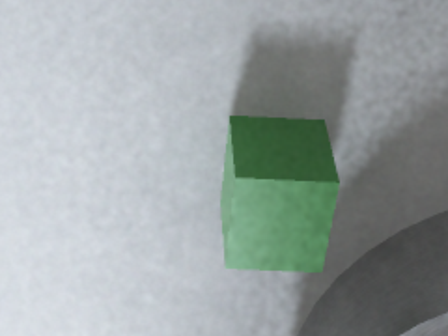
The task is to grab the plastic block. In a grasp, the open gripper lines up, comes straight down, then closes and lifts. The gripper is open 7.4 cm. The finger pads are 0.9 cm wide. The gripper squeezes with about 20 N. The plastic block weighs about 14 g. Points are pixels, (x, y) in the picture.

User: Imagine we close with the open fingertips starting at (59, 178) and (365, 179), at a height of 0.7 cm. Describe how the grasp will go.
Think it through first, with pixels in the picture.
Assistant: Way in: clear.
The fingers overlap it by 2.1 cm from their tips.
Width at the pads: 2.2 cm
Once gripped, the pads press on it head-on.
Weight: about 14 g
Center of mass: (275, 193), 0.1 cm horizontally from the middle of where it's gripped
The pads can hold that.
Answer: It's held firmly, and lifts cleanly.
